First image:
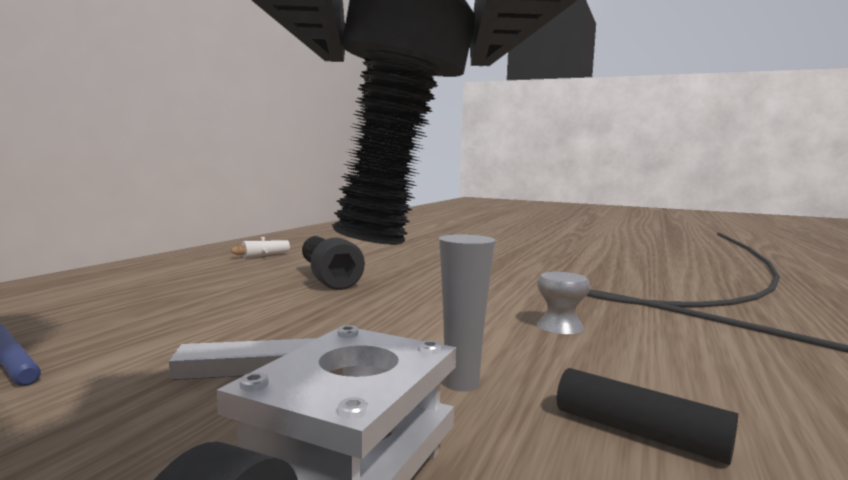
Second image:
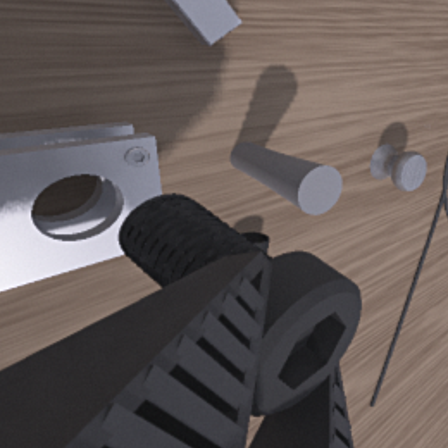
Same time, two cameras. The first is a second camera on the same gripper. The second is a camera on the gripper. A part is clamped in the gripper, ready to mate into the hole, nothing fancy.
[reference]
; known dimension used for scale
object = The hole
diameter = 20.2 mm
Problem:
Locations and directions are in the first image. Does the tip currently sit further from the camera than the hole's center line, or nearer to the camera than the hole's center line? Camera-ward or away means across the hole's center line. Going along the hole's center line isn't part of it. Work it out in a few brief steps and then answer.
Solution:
The first image: tip at x=368, y=235, hole at x=359, y=359
The second image: tip at x=160, y=225, hole at x=80, y=207
Let g be the gap along the axis, d the offset away from the first image's camera, and s the offset to the right in the first image
s ≈ 2.2 mm
In the first image it looks 31.6 mm out along the axis: 0.92 g + 0.38 d = 31.6
In the second image it looks -8.7 mm across the axis (down is positive): -1.0 d - 0.05 s = -8.7
Solving: g = 30.8 mm, d = 8.6 mm
Answer: Further
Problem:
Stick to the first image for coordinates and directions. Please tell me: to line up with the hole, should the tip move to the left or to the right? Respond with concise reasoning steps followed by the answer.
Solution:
Tip at x=368, y=235, hole at x=359, y=359
Gap along the axis ≈ 30.6 mm
Pushed straight in, it lands at x=367, y=347
Its miss has a component of 8.6 px to the right
Scale that way ≈ 3.83 px/mm
Offset = 8.6 / 3.83 = 2.2 mm
Answer: Left
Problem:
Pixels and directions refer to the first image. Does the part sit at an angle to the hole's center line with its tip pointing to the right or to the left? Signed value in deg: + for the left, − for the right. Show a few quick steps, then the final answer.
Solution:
Tip at x=368, y=235
50 mm back along its center line: x=407, y=40
If it were straight, that would be at x=370, y=35
The difference has a component of 36.8 px to the right
At about 4.06 px/mm, that's 36.8 / 4.06 = 9.1 mm
Its back end leans asin(9.1 / 50) = 10° that way, so its tip points to the left
Answer: 10
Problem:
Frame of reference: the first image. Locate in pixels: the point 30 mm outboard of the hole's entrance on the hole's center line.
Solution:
x=359, y=243
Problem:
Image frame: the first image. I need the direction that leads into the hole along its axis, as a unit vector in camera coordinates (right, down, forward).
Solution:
[-0.02, 0.99, 0.16]
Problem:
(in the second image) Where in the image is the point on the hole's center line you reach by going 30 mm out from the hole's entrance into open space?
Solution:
x=121, y=243
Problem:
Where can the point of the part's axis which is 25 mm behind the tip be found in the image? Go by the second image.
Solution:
x=216, y=270
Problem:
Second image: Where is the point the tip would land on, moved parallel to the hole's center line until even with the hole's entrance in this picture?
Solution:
x=115, y=192
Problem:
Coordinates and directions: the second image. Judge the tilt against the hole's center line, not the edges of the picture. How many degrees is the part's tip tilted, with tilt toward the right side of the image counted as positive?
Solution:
-3°
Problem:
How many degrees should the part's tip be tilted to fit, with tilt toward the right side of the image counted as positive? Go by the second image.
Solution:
3°
